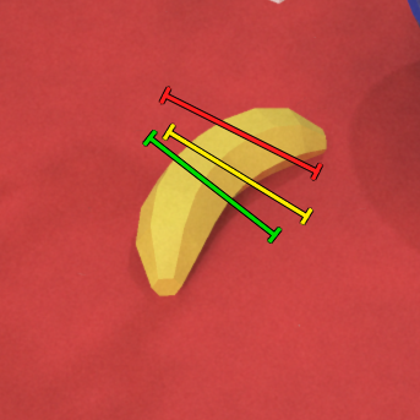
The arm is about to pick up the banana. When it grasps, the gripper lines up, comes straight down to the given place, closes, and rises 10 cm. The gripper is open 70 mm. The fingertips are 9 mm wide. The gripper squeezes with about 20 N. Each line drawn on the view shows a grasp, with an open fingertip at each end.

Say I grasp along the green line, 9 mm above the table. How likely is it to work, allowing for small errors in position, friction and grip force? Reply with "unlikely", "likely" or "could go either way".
likely
